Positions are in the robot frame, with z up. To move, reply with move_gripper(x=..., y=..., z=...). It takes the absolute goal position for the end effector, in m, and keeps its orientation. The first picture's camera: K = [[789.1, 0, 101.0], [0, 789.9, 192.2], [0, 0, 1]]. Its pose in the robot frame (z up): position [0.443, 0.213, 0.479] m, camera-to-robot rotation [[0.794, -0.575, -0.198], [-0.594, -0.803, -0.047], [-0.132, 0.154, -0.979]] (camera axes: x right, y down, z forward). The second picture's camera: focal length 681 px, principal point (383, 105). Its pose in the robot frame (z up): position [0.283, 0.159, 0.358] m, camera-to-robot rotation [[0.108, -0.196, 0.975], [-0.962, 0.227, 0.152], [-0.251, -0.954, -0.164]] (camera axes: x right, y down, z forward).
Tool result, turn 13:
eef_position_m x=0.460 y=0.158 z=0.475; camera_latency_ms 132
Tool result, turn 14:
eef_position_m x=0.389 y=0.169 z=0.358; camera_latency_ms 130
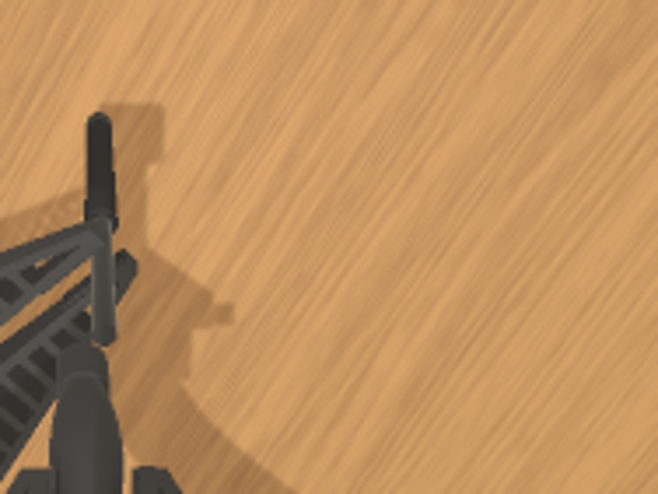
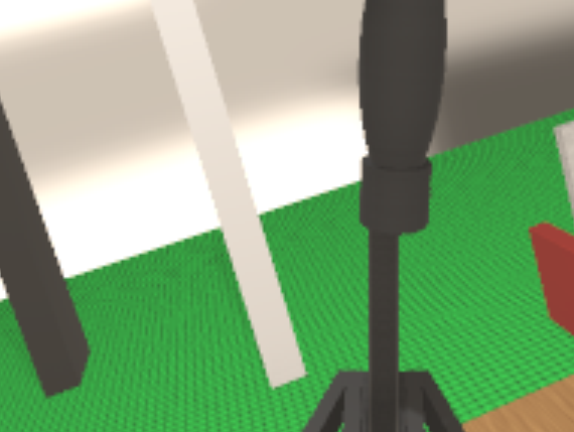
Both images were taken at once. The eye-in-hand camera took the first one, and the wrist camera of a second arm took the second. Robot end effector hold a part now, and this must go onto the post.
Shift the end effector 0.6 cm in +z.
move_gripper(x=0.389, y=0.169, z=0.364)
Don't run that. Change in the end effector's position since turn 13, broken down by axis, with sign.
x=-0.071 y=0.011 z=-0.117
